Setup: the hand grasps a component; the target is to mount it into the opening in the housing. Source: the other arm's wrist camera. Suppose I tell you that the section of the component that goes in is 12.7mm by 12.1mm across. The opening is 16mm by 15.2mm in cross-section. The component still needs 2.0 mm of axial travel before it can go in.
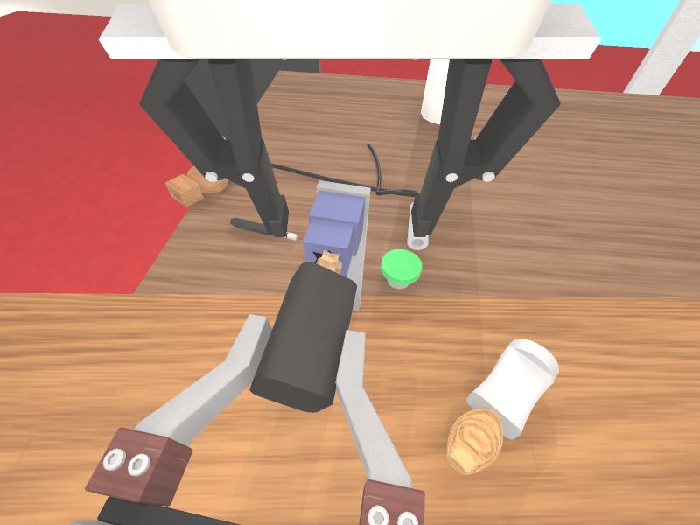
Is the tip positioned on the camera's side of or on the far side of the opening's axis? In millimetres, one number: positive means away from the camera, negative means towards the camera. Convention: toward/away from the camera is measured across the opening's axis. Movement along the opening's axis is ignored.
-5.0
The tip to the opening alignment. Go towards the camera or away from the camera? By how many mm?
away, 5.0 mm
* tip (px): (330, 258)
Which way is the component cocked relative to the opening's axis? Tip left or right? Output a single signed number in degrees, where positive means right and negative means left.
-1
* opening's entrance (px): (325, 260)
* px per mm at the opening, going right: 1.9
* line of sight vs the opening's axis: 50 deg
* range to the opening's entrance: 17.2 cm
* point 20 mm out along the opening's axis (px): (315, 290)
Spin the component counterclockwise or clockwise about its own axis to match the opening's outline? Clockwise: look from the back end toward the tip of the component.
counterclockwise
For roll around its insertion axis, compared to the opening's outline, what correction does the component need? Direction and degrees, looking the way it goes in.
Counterclockwise 26°
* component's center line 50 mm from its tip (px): (304, 348)
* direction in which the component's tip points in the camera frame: [0.18, -0.75, 0.64]
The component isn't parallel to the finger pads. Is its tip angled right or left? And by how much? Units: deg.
0 deg
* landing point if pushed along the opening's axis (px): (331, 255)
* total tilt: 2 deg
